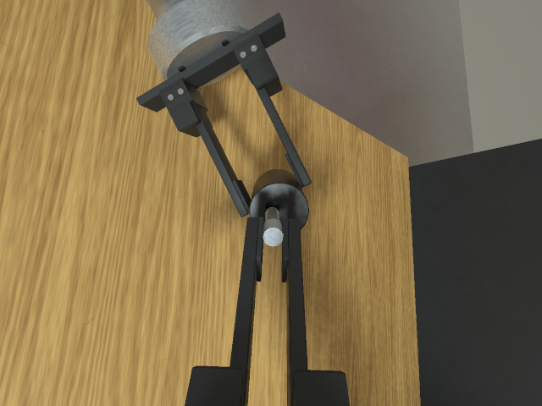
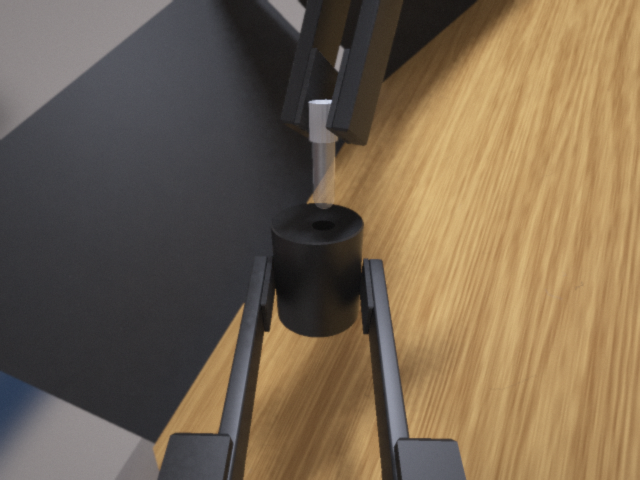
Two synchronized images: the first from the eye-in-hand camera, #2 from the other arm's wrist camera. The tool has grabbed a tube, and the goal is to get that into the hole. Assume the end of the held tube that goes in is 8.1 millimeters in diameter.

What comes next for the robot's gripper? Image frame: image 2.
It's lined up and straight, so push it straight in.
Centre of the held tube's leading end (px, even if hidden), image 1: [272, 211]
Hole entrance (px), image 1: [272, 207]
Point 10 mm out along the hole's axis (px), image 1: [272, 212]
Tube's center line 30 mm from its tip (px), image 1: [272, 230]
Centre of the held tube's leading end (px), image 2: [324, 207]
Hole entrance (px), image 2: [323, 225]
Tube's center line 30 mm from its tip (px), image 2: [323, 129]
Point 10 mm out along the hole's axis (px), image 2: [323, 202]
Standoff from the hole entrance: 7.6 mm
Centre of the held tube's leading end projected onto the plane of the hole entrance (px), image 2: [324, 225]
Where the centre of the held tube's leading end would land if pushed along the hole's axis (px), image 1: [272, 208]
